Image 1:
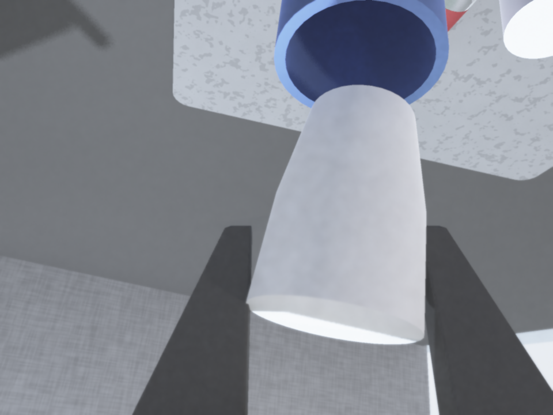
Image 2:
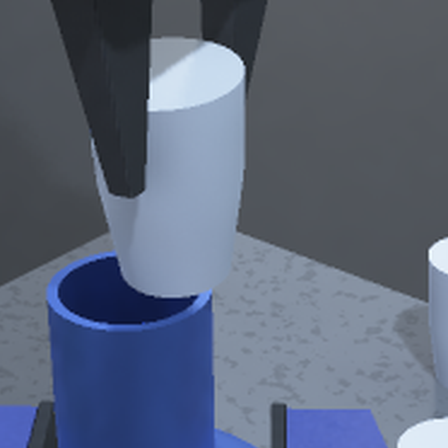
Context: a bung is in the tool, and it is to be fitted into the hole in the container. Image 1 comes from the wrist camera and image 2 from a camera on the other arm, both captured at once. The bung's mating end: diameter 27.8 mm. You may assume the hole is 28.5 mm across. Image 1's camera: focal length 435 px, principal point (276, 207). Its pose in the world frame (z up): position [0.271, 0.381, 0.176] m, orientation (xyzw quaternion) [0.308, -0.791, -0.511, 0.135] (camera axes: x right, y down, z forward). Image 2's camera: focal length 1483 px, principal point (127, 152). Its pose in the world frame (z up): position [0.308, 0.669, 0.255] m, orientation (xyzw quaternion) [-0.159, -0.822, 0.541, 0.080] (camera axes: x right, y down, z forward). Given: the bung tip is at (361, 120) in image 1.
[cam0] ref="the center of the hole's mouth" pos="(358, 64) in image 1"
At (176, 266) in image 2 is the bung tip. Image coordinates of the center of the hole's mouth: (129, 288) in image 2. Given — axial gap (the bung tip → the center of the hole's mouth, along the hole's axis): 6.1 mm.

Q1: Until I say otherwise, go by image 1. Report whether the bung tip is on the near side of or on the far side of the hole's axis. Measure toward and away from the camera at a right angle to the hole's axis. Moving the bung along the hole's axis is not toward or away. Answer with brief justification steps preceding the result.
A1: Image 1: tip at (361, 120), hole at (358, 64)
Image 2: tip at (176, 266), hole at (129, 288)
Let g be the gap along the axis, d the offset away from image 1's camera, and s the offset to the right in image 1
s ≈ 0.9 mm
In image 1 it looks 11.2 mm out along the axis: 0.71 g + 0.71 d = 11.2
In image 2 it looks 3.9 mm out along the axis: 0.88 g - 0.19 d + 0.45 s = 3.9
Solving: g = 6.1 mm, d = 9.7 mm
Answer: far side

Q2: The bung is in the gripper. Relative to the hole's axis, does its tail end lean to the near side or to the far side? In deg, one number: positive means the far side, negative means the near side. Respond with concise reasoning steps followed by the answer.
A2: Tip at (361, 120)
30 mm back along its center line: (341, 256)
If it were straight, that would be at (358, 257)
The difference has a component of 0.4 px to the far side
At about 1.99 px/mm, that's 0.4 / 1.99 = 0.2 mm
Its tail end leans asin(0.2 / 30) = 0° that way
Answer: 0

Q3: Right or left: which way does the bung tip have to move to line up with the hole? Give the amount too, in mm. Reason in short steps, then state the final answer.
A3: Tip at (361, 120), hole at (358, 64)
Gap along the axis ≈ 6.1 mm
Pushed straight in, it lands at (361, 97)
Its miss has a component of 4.3 px right
Scale that way ≈ 5.0 px/mm
Offset = 4.3 / 5.0 = 0.9 mm
Answer: left, 0.9 mm
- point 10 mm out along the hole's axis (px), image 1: (357, 104)
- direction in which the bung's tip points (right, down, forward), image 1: [0.20, -0.89, 0.41]
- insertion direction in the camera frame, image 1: [0.10, -0.89, 0.44]
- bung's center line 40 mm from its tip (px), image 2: (163, 81)
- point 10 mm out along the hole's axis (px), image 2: (127, 243)
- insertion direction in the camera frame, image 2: [0.04, 0.91, 0.40]
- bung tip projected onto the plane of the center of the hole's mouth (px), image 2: (176, 293)
